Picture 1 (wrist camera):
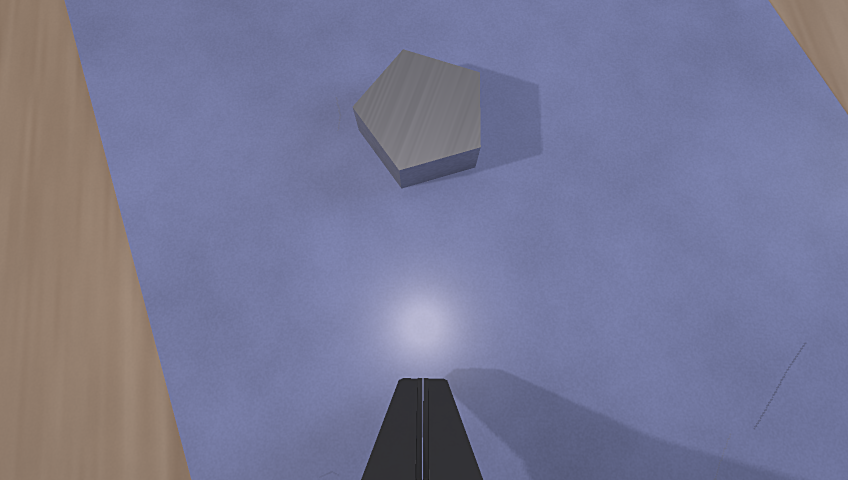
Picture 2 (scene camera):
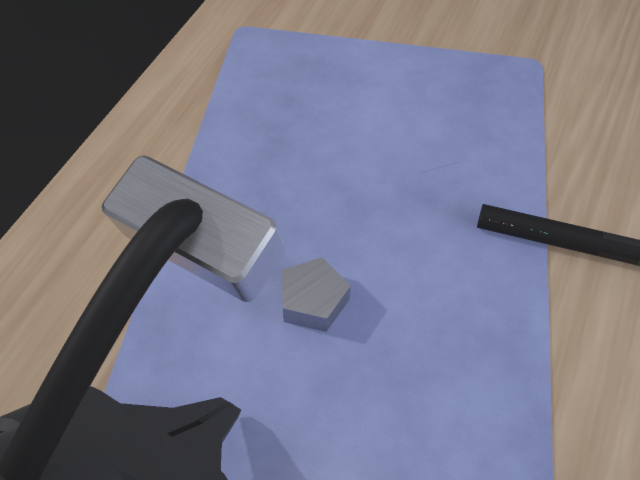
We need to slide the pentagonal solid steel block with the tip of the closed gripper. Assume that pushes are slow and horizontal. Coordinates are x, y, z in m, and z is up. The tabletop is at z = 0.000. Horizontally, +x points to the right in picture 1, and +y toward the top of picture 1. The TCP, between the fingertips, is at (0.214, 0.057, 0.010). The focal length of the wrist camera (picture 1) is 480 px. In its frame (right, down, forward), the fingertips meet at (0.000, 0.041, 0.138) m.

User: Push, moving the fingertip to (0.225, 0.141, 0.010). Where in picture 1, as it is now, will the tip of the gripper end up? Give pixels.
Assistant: (454, 117)

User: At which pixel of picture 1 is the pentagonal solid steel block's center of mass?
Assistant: (423, 120)

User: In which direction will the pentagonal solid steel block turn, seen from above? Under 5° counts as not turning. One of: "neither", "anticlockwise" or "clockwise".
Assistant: anticlockwise
